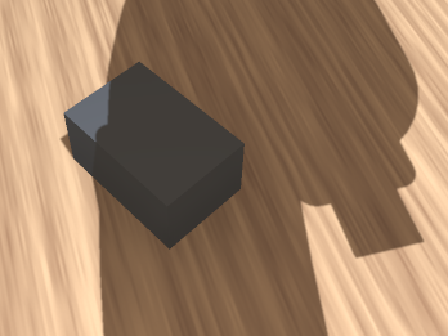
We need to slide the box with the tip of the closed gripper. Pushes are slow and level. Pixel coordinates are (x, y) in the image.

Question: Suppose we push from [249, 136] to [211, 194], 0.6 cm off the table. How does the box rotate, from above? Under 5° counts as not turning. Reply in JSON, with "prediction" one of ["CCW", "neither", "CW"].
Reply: {"prediction": "CW"}
